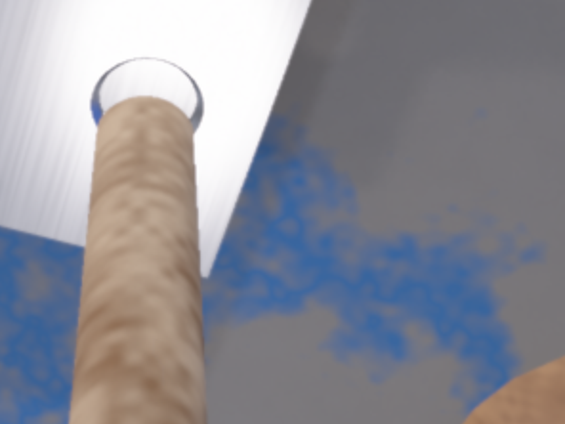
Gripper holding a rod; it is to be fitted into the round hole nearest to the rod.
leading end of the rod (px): (145, 138)
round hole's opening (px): (147, 106)
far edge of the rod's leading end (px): (142, 181)
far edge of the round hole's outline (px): (144, 147)
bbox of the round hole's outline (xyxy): [98, 64, 196, 147]
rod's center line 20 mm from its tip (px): (142, 230)
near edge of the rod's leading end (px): (148, 95)
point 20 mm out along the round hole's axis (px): (140, 196)
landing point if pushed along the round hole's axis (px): (147, 111)
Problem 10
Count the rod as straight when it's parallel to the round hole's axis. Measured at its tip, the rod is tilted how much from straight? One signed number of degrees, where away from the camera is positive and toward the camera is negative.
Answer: +3°
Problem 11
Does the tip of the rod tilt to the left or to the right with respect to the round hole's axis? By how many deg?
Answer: 1° left
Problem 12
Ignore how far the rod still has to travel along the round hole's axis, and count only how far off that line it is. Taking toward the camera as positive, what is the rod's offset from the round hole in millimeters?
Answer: -0.8 mm
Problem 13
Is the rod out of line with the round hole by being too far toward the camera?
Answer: No
